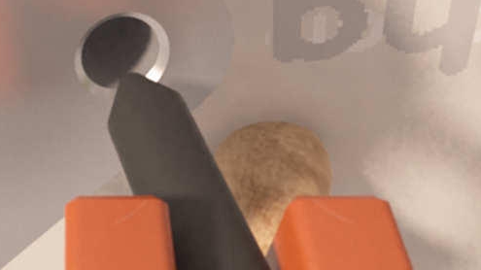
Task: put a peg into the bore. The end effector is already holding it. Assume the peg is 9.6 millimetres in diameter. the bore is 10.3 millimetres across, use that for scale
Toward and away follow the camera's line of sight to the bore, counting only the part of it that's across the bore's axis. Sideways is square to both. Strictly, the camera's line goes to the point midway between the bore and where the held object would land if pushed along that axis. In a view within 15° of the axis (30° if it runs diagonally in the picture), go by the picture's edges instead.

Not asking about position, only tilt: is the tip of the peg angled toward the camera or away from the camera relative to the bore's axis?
Toward
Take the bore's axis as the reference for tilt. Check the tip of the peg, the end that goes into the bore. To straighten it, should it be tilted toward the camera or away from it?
Away from it
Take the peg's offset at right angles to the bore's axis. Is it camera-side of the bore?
No.
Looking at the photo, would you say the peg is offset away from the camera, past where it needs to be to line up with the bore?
Yes
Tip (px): (130, 81)
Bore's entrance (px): (122, 57)
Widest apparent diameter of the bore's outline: 82 px
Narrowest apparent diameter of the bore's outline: 69 px
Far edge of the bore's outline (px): (140, 86)
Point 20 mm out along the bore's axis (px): (178, 147)
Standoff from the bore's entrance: 3 mm
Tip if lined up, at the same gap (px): (129, 67)
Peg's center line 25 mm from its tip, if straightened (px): (209, 213)
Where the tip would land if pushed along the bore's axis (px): (124, 70)
